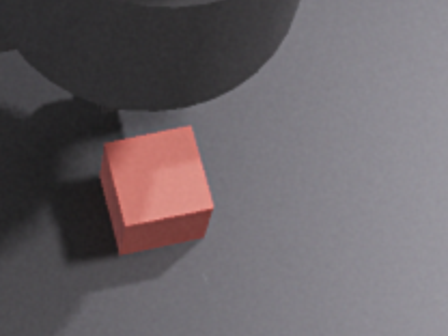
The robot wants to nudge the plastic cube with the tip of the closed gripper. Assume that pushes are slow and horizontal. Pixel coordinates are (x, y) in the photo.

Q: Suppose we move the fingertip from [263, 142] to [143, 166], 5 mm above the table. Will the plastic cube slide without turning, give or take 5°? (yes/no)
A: no
